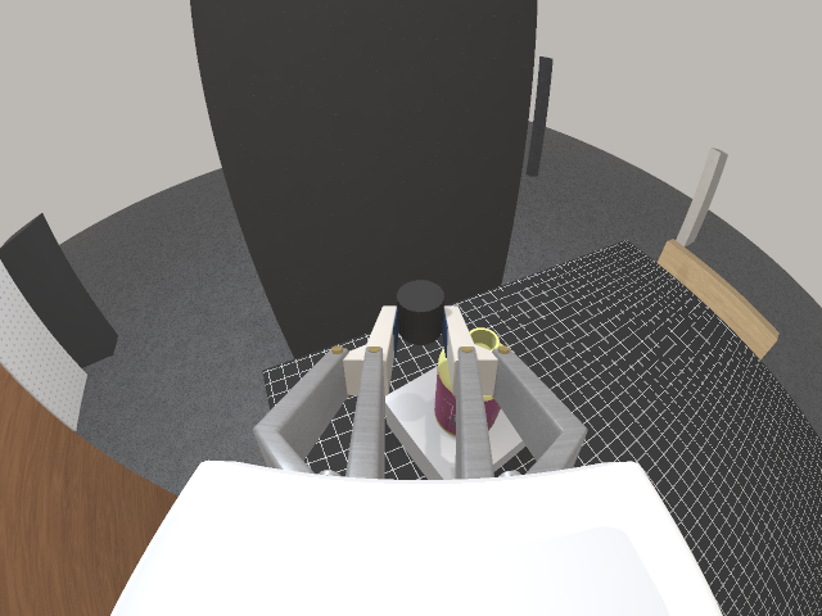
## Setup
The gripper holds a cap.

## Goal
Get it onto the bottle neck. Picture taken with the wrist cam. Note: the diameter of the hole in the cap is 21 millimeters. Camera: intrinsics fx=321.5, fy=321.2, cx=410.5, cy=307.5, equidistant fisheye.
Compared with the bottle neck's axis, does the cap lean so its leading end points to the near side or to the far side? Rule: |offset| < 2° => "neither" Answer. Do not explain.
neither
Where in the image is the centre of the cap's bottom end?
[420, 328]
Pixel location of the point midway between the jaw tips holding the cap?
[420, 320]
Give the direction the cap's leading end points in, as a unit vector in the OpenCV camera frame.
[0.02, 0.71, 0.70]
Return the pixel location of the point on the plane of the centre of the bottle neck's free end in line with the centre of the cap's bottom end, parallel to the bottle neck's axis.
[420, 336]
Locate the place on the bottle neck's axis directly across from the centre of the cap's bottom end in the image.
[484, 332]
